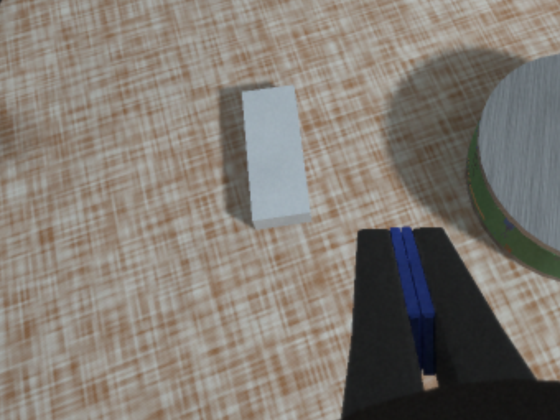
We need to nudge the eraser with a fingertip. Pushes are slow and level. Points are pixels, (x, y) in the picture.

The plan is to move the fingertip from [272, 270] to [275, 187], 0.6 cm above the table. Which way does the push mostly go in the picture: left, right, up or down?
up

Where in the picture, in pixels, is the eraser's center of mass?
[275, 154]

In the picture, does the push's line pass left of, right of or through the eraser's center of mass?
Through it

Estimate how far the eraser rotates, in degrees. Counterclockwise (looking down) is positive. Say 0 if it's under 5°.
0
